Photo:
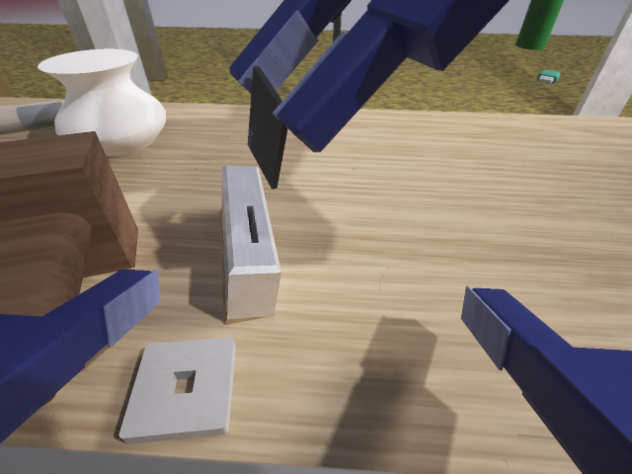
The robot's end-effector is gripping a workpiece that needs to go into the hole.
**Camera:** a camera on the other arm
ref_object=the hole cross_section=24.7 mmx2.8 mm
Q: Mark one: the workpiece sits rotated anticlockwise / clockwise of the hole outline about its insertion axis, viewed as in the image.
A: anticlockwise
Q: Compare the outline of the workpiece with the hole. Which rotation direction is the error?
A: Counterclockwise
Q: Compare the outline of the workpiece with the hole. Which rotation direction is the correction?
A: Clockwise
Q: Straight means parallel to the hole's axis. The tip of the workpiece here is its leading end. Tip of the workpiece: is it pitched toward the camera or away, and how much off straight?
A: Away, 15°
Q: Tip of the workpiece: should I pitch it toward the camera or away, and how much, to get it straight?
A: Toward, 15°
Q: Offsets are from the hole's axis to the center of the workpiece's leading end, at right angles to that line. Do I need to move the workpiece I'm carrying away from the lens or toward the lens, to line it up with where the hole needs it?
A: I need to move it toward the lens.
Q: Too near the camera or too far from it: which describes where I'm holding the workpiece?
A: Too far from it.
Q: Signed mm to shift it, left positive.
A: 1.8 mm
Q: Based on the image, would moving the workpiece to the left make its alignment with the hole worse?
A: No
